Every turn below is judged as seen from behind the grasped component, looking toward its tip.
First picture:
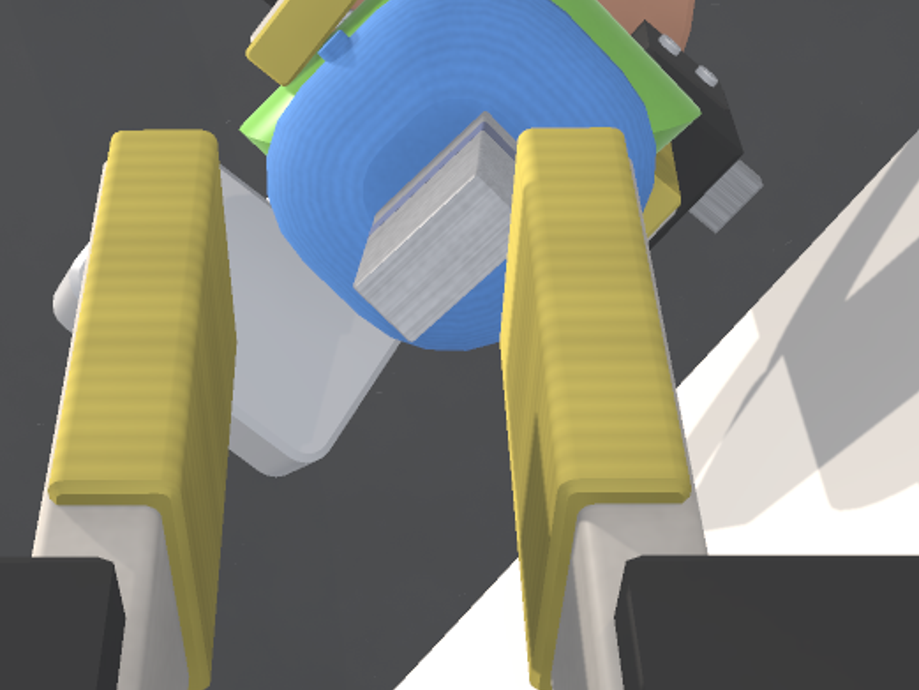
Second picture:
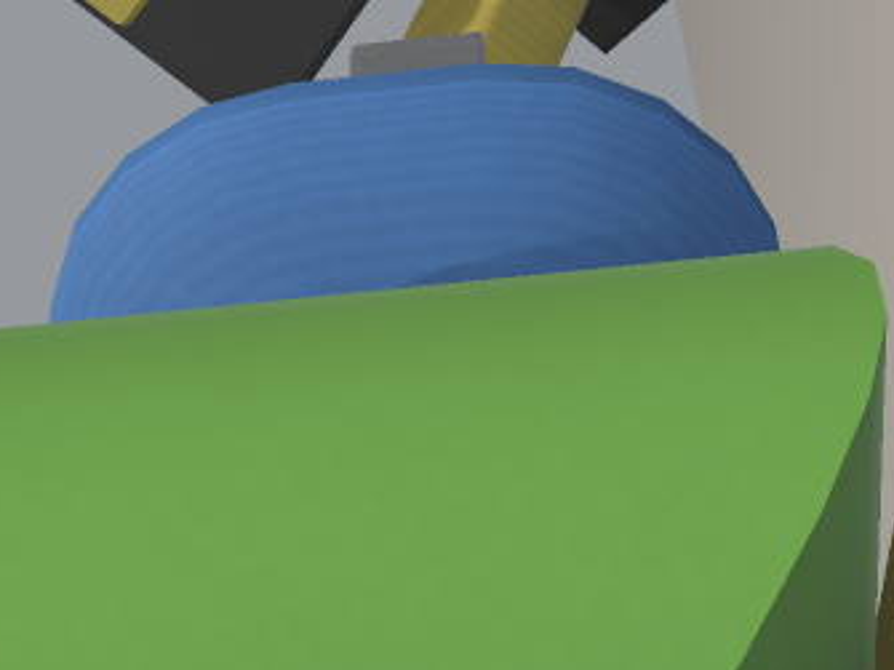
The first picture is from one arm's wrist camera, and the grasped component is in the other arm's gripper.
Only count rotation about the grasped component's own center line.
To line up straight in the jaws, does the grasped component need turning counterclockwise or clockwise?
Clockwise
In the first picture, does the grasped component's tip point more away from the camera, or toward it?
Toward
